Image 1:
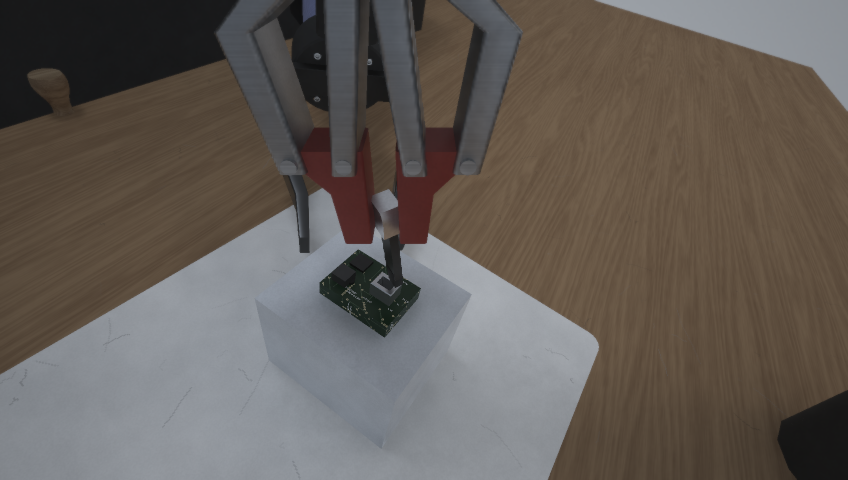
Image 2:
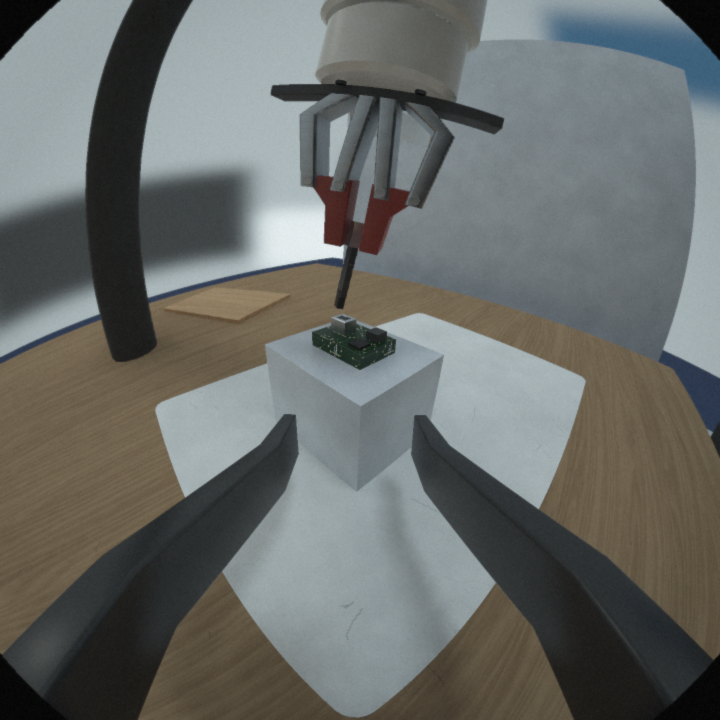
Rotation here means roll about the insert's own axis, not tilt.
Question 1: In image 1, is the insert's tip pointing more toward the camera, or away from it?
Away
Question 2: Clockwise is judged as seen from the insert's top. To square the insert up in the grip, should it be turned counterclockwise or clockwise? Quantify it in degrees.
Clockwise, 29.7°
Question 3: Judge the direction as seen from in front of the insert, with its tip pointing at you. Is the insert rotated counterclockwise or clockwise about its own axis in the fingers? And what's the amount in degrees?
Clockwise, 29.7°
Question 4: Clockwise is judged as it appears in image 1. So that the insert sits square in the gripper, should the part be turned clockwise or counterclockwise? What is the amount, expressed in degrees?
Clockwise, 29.7°
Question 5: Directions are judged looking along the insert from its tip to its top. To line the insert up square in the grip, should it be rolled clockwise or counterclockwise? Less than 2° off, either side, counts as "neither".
Counterclockwise
